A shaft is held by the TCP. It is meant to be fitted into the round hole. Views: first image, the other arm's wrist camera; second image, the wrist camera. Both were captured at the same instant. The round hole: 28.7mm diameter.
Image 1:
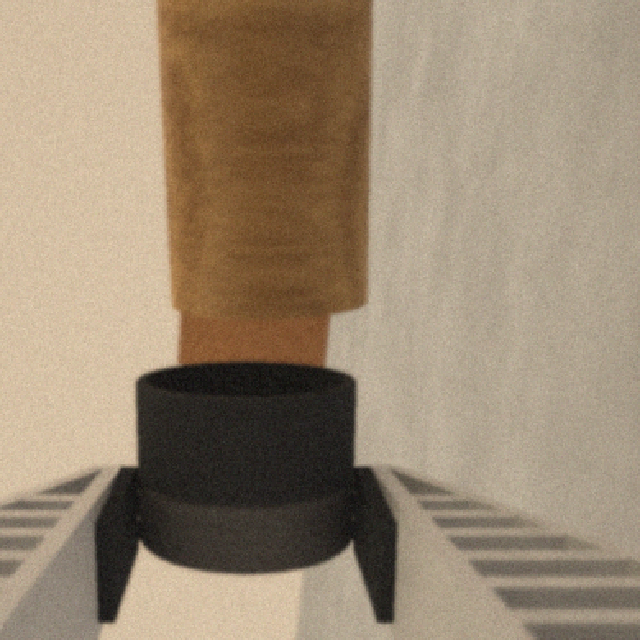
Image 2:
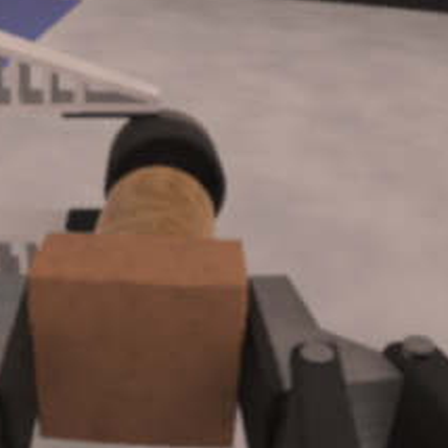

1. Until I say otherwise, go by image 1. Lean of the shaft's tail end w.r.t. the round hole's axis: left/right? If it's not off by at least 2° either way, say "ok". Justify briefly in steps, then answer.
Tip at [269, 301]
30 mm back along its center line: [265, 67]
If it were straight, that would be at [270, 69]
The difference has a component of 5.7 px left
At about 7.73 px/mm, that's 5.7 / 7.73 = 0.7 mm
Its tail end leans asin(0.7 / 30) = 1° that way, so its tip points right
So: ok
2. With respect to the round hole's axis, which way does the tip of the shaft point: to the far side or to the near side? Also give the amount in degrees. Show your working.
If it were straight, the shaft would be seen about 85° from end-on
It's seen about 80° from end-on
Its tail end leans 85 - 80 = 5° to the near side, so its tip points to the far side
So: far side, 5°
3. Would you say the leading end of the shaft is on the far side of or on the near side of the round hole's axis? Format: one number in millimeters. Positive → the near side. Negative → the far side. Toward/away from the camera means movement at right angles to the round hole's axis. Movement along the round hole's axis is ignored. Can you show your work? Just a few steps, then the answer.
Image 1: tip at [269, 301], round hole at [246, 377]
Image 2: tip at [158, 219], round hole at [165, 190]
Let g be the gap along the axis, d the offset away from image 1's camera, and s the offset to the right in image 1
s ≈ 3.2 mm
In image 1 it looks 10.6 mm out along the axis: 0.98 g + 0.17 d = 10.6
In image 2 it looks -2.3 mm across the axis (right is positive): 0.99 d - 0.12 s = -2.3
Solving: g = 11.2 mm, d = -1.9 mm
So: 1.9
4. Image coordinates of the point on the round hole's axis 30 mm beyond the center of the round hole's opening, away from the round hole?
[246, 159]
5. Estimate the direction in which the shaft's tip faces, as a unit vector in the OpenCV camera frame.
[0.03, 0.95, 0.32]
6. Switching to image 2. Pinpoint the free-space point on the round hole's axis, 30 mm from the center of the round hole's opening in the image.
[169, 240]
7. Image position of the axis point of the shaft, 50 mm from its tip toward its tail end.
[142, 325]
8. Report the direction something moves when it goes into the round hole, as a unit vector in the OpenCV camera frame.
[-0.02, -0.20, 0.98]
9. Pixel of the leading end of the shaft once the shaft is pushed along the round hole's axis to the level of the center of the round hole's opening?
[157, 202]
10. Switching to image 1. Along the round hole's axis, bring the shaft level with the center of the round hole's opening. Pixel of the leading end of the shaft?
[268, 380]
